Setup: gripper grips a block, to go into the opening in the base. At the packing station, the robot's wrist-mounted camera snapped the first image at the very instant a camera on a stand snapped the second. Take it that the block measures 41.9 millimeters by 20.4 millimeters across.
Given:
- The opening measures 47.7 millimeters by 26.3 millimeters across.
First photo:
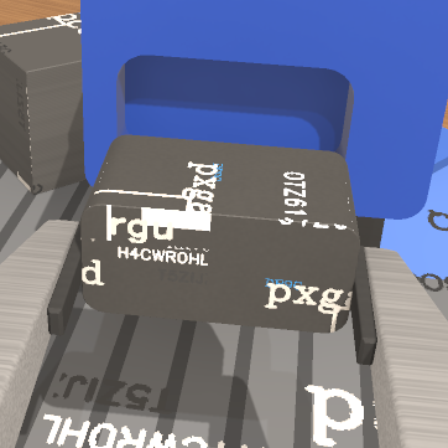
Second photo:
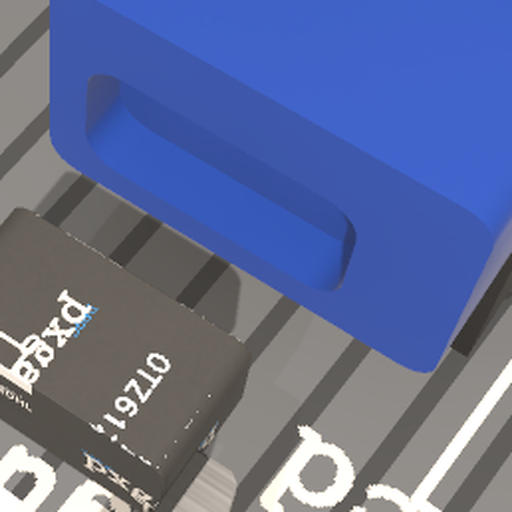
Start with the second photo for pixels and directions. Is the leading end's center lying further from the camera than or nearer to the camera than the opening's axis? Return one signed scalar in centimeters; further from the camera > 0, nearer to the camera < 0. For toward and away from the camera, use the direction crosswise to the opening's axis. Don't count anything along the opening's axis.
0.25
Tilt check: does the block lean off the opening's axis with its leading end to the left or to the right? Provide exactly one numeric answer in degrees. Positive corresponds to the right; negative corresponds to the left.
0
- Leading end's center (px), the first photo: (225, 192)
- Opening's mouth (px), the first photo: (232, 121)
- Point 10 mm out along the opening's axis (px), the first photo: (229, 144)
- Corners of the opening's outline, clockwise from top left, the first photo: (116, 52), (358, 70), (341, 186), (116, 167)
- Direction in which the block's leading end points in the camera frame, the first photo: [0.09, -0.45, 0.89]
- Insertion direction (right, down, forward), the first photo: [0.09, -0.45, 0.89]
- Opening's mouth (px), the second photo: (214, 184)
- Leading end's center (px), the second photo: (128, 303)
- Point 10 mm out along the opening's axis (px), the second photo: (178, 230)
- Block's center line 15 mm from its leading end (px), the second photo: (70, 379)
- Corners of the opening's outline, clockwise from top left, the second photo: (87, 60), (363, 220), (335, 303), (84, 152)
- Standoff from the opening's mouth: 2.35 cm
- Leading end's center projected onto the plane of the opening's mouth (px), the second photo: (213, 193)
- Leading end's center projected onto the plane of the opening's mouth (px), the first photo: (231, 133)
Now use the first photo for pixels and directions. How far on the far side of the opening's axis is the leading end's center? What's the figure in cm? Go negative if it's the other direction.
0.26
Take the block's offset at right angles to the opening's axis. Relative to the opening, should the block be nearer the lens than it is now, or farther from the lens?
Nearer
